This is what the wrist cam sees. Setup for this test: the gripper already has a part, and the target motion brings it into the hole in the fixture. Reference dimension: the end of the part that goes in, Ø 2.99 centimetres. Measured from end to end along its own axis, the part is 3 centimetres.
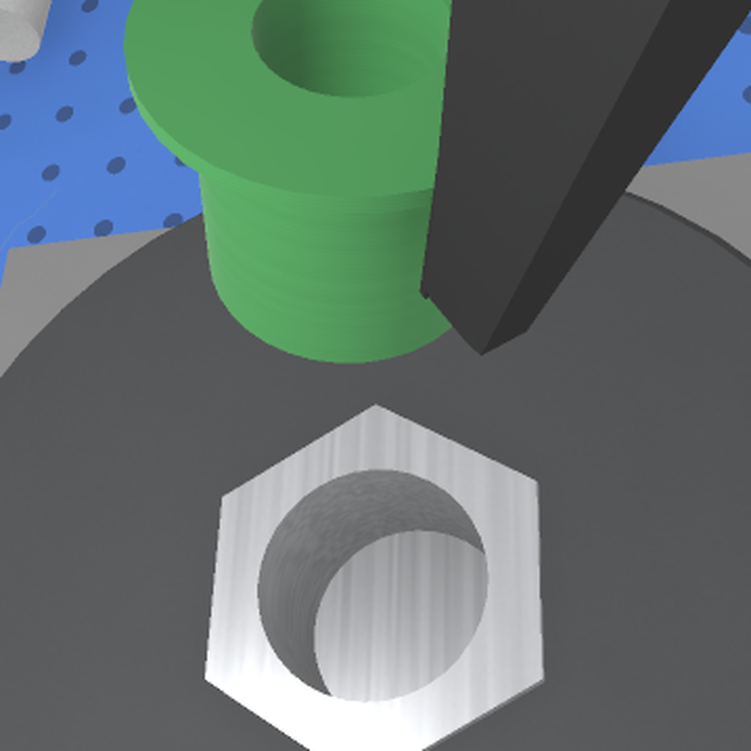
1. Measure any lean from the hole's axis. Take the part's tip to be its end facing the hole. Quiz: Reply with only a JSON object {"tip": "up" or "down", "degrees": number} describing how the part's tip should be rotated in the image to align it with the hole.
{"tip": "up", "degrees": 7}
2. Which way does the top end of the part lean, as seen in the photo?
Right
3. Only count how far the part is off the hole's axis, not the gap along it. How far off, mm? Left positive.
-10 mm
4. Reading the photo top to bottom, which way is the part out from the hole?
Toward the top
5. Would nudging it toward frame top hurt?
Yes
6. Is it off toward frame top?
Yes
